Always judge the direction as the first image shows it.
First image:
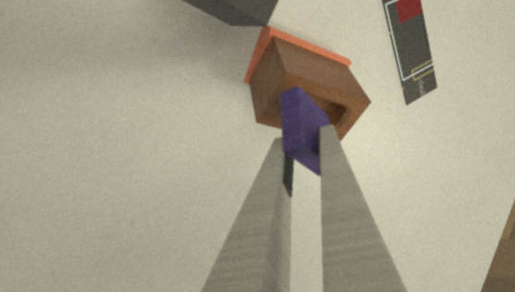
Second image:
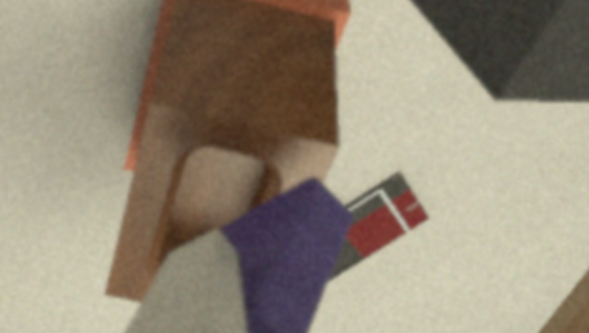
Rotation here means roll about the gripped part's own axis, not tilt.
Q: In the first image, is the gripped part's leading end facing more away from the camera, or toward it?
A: Away
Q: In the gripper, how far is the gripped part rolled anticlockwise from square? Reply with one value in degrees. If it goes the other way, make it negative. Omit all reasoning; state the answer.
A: 13
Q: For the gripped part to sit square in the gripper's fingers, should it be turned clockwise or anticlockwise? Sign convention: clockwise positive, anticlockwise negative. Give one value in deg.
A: 13
